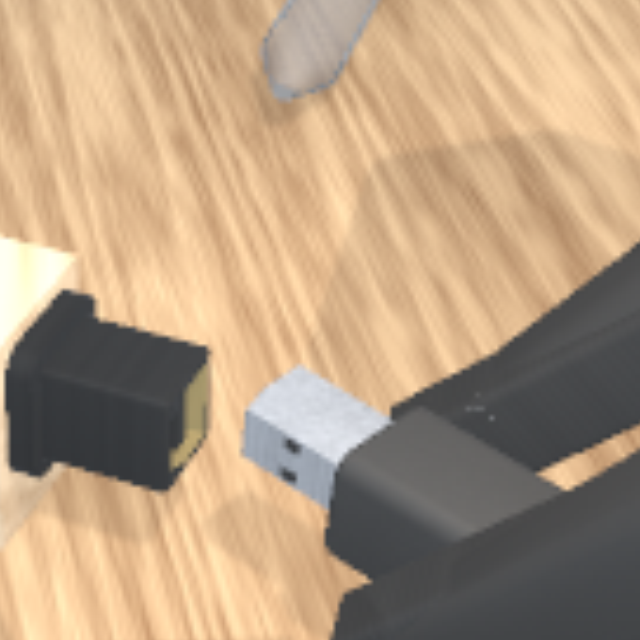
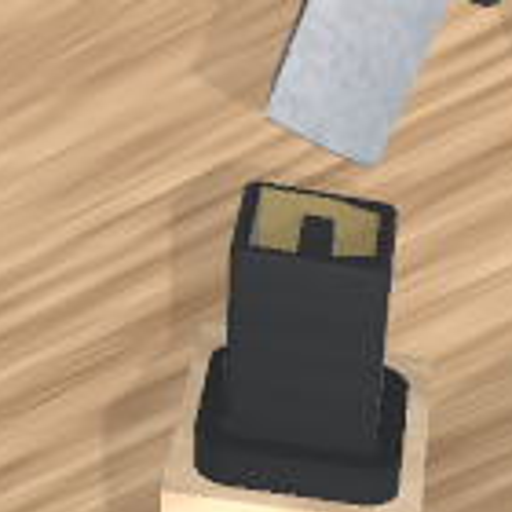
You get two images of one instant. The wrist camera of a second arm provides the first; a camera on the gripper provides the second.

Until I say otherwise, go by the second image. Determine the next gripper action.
Swing the held workpiece's tail end 19° left and 3° toward the camera, pivoting on its leading end. Shift the held workpiece 3.6 mm away from the camera. Then guide it straight in.
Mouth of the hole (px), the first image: (189, 421)
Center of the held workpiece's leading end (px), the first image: (268, 413)
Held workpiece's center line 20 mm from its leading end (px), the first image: (443, 522)
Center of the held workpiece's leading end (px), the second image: (322, 126)
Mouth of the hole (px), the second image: (316, 225)
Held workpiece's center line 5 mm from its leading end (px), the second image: (354, 49)
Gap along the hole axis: 7.8 mm
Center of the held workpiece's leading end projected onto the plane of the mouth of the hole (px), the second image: (314, 249)
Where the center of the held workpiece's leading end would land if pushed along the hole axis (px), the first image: (189, 392)
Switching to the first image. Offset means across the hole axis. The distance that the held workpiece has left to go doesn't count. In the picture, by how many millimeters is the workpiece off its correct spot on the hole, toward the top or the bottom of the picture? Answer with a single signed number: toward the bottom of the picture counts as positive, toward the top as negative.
-2.7 mm
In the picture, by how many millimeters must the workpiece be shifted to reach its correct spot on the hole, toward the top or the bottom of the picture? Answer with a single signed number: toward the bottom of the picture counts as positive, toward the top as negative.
+2.7 mm
